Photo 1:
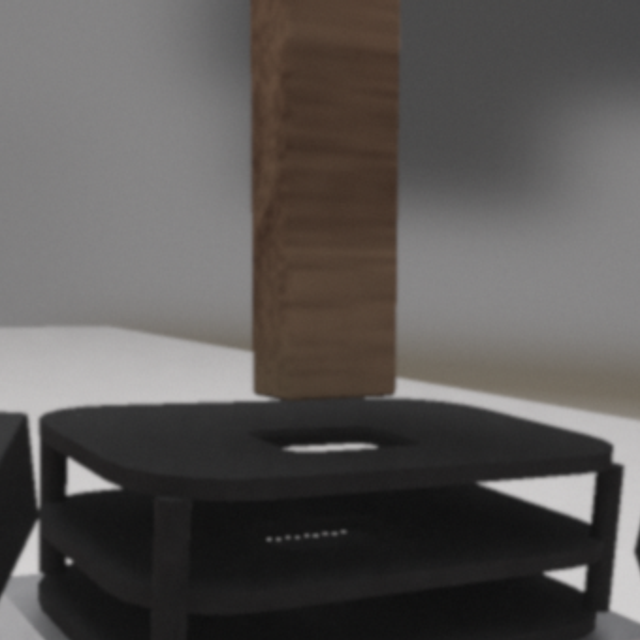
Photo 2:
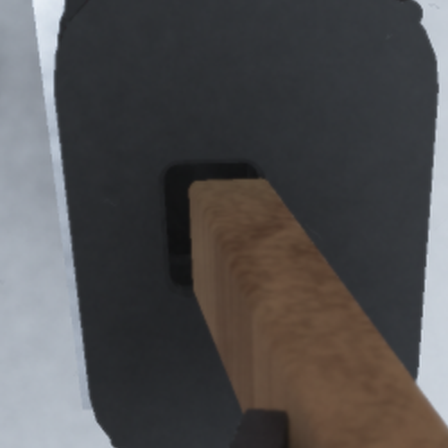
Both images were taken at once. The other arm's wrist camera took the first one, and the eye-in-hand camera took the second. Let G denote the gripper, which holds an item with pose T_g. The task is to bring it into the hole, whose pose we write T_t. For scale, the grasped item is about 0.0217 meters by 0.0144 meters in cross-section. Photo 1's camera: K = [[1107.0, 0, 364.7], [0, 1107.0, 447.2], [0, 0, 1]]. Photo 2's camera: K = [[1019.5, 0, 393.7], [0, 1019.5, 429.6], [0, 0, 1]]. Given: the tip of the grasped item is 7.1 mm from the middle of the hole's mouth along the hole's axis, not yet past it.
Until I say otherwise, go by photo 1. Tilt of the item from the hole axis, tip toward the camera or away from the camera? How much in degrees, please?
Toward, 3°
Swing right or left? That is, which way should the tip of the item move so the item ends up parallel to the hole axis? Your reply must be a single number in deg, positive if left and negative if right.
3
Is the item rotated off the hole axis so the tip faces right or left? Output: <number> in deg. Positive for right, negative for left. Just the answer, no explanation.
3
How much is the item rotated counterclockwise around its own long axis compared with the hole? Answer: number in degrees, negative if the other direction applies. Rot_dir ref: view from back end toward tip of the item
-1
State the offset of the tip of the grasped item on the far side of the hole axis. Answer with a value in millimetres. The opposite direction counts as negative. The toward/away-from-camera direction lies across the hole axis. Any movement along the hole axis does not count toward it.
1.4
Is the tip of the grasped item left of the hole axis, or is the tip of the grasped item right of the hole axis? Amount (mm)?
Left, 2.0 mm
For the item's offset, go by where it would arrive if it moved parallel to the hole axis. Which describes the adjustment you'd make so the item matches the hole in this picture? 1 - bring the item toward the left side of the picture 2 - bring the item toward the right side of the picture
2
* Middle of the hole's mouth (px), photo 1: (333, 437)
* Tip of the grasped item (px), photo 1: (324, 395)
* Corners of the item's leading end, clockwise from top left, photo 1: (254, 394), (355, 390), (394, 396), (289, 401)
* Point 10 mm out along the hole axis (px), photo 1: (336, 380)
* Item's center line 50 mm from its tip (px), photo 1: (324, 97)
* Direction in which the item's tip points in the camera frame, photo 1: [-0.01, 0.99, 0.14]
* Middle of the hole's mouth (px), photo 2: (214, 229)
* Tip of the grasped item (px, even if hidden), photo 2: (230, 237)
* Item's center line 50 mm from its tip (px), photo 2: (293, 353)
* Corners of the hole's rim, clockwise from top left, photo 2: (162, 165), (259, 163), (261, 288), (171, 293)
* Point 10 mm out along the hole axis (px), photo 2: (220, 249)
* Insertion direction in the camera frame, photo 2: [-0.25, -0.51, 0.82]
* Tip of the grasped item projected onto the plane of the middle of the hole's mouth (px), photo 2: (226, 224)
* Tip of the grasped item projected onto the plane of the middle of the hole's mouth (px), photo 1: (322, 435)
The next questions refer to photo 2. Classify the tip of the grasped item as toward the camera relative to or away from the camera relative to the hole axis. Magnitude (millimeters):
Toward, 0.4 mm
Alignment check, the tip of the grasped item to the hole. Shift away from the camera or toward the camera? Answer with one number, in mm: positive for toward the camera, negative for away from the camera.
-0.4
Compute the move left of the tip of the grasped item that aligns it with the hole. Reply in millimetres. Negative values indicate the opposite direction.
2.4
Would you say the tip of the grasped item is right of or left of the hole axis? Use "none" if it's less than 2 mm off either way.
Right
